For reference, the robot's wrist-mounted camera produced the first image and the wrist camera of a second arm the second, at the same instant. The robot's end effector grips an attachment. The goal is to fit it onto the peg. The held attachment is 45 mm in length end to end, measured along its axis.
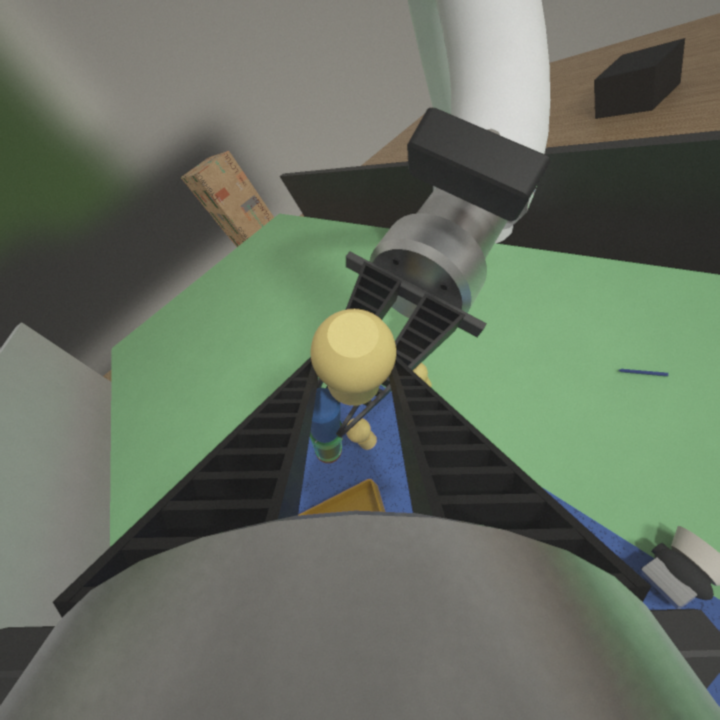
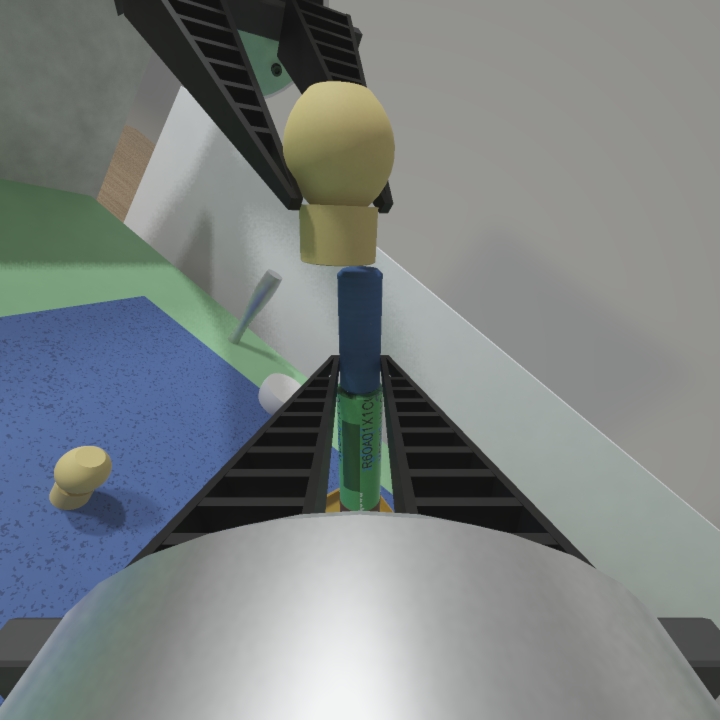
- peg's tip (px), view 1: [321, 404]
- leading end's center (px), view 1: [353, 380]
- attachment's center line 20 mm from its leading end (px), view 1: [353, 363]
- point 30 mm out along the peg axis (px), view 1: [318, 381]
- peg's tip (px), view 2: [360, 269]
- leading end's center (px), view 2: [338, 261]
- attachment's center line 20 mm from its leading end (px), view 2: [339, 192]
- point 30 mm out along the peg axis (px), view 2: [360, 177]
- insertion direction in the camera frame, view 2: [0.00, 0.91, 0.42]
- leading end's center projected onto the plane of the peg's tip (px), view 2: [338, 277]
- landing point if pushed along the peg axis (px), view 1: [353, 384]

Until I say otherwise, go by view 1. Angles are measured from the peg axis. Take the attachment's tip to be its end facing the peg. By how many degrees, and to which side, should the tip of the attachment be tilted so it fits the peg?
3° to the left

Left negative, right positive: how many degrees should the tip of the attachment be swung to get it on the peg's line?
-3°

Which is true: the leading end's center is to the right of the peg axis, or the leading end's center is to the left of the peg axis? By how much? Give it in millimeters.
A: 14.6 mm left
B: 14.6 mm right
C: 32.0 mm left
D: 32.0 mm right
B

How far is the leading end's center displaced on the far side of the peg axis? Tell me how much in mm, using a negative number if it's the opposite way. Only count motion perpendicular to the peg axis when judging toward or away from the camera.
9.4

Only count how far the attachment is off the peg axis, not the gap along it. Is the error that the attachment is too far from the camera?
Yes

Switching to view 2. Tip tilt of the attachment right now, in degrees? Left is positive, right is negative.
+2°

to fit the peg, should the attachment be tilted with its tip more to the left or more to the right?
right

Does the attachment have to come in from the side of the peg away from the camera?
No

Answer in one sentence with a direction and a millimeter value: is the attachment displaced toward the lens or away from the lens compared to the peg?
It is displaced 15.6 mm toward the lens.
